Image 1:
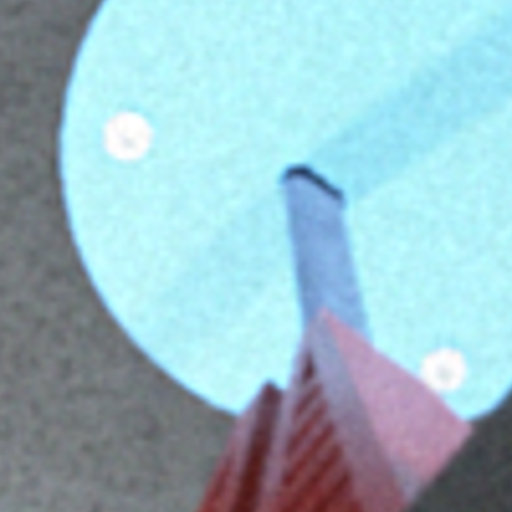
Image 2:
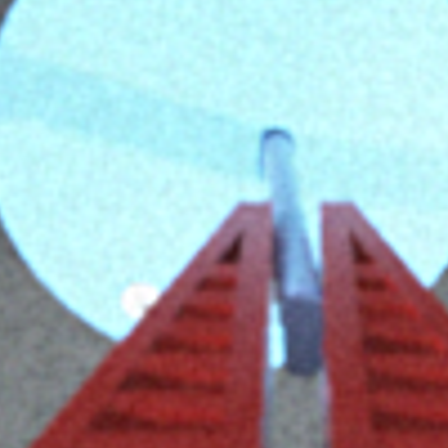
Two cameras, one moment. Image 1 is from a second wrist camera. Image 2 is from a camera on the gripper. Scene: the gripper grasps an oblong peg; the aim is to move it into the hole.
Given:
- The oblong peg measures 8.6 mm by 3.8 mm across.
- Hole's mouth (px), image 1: x=314, y=194
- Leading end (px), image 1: x=312, y=200
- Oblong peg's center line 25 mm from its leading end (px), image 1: x=329, y=292
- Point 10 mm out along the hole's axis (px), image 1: x=313, y=218
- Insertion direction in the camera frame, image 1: [0.01, -0.37, 0.93]
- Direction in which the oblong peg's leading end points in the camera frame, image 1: [-0.08, -0.47, 0.88]
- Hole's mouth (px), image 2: x=276, y=158
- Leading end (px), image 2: x=277, y=164
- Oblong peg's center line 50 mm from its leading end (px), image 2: x=292, y=259
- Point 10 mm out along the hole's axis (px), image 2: x=275, y=182
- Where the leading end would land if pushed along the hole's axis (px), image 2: x=277, y=158
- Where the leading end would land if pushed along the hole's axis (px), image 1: x=313, y=194

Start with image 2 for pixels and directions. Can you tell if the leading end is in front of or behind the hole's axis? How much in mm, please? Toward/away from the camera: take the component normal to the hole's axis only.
Behind, 0.1 mm

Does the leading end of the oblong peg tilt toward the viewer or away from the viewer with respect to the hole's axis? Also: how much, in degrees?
Away, 8 deg

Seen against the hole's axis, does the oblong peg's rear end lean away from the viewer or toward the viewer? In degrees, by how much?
Toward, 8 deg

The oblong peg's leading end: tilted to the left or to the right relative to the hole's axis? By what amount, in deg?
Left, 2 deg

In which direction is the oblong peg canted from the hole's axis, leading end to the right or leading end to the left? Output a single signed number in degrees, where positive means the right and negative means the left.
-2
